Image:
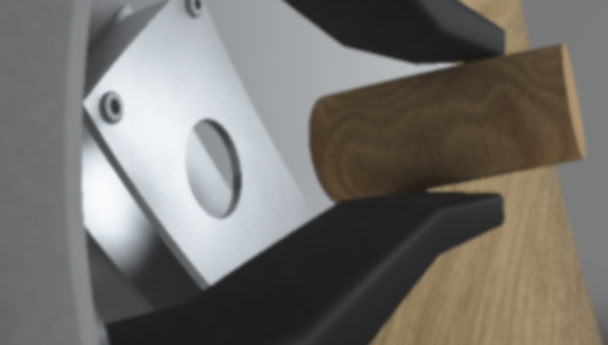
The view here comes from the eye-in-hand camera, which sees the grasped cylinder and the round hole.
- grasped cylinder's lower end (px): (335, 150)
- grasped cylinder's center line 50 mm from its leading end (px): (551, 105)
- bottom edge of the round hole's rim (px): (225, 218)
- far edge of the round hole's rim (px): (240, 162)
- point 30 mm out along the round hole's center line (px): (310, 145)
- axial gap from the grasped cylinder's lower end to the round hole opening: 38.6 mm
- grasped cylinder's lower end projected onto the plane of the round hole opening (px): (205, 181)
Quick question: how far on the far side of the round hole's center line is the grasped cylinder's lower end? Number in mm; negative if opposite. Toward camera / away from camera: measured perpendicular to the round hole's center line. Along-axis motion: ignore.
-4.9
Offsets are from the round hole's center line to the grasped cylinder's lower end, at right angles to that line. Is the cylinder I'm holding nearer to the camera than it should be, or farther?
It's nearer than it should be.
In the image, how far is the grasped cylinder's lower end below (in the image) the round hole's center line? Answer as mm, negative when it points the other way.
2.4
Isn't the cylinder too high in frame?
No
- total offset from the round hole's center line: 5.4 mm
